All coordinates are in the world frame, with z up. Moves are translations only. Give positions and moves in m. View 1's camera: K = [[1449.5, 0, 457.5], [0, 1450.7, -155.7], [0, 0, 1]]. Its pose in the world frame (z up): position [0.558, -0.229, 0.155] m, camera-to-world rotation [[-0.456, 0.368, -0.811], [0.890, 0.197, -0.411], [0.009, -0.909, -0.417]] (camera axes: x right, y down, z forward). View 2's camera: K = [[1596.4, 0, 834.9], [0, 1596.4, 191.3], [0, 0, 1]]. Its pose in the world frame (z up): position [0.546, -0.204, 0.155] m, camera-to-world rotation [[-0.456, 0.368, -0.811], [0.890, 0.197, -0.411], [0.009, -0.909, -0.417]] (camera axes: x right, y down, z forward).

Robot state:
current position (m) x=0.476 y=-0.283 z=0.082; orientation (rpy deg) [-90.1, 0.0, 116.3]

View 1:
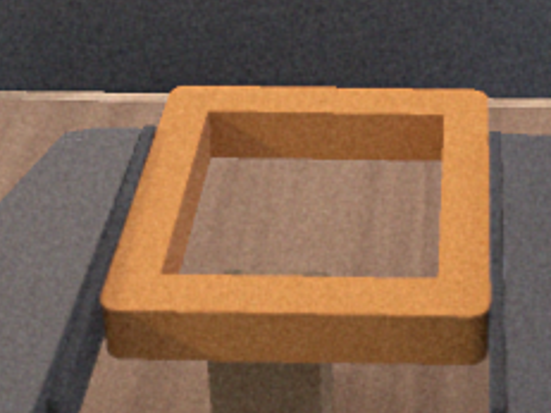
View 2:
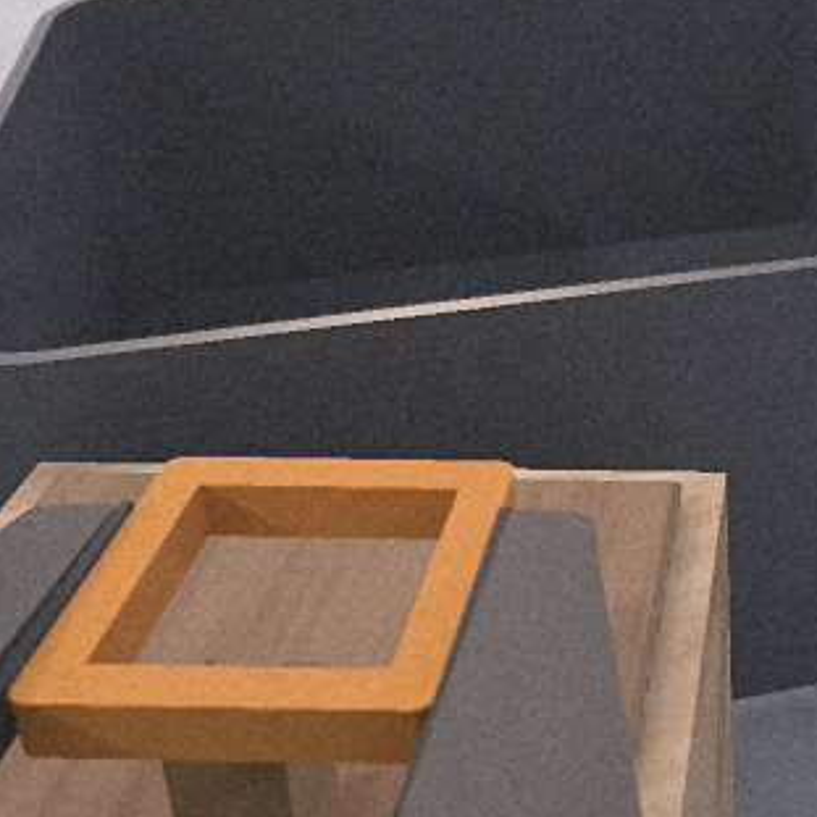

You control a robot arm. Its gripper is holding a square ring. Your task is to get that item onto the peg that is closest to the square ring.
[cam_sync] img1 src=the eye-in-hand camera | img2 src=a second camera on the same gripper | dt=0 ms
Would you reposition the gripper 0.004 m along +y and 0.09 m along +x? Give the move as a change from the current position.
x=0.090 y=0.004 z=0.000
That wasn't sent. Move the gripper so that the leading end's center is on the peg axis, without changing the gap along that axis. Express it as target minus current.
x=0.004 y=-0.002 z=0.000
